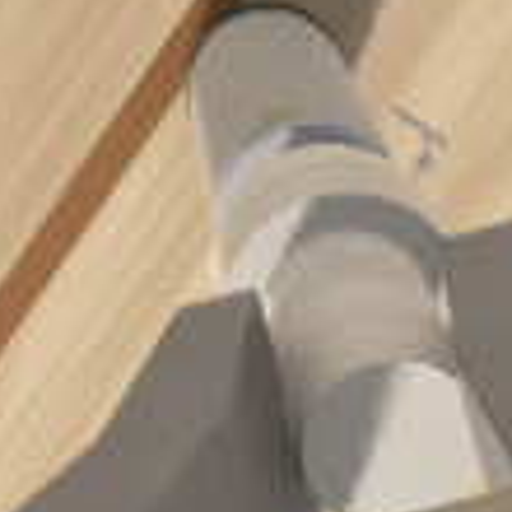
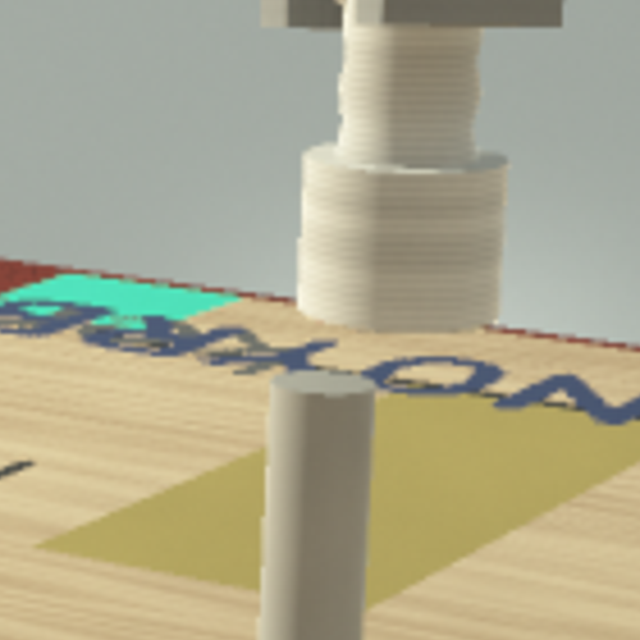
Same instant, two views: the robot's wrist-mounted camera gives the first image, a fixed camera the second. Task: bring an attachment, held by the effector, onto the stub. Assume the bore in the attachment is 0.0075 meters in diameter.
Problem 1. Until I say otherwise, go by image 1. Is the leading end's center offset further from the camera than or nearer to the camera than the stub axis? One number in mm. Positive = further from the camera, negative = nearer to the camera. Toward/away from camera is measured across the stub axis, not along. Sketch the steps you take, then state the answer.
Image 1: leading end at x=326, y=254, stub at x=345, y=312
Image 2: leading end at x=397, y=314, stub at x=323, y=382
Let g be the gap along the axis, d the offset away from image 1's camera, and s the offset to the right in image 1
s ≈ 0.1 mm
In image 1 it looks -3.5 mm out along the axis: 0.33 g + 0.94 d = -3.5
In image 2 it looks 4.8 mm out along the axis: 0.97 g - 0.1 d - 0.2 s = 4.8
Solving: g = 4.4 mm, d = -5.3 mm
Answer: -5.3
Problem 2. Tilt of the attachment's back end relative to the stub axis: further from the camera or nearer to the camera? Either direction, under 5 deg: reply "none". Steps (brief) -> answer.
If it were straight, the attachment would be seen about 18° from end-on
It's seen about 18° from end-on
Its back end leans 18 - 18 = 0°
Answer: none
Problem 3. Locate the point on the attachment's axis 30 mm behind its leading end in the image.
x=392, y=441
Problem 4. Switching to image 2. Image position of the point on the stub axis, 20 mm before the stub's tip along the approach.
x=337, y=88
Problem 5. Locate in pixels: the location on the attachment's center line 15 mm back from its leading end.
x=409, y=94
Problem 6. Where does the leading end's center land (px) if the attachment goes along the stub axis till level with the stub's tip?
x=394, y=377
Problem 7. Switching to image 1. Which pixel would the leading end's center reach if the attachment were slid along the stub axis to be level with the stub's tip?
x=318, y=233
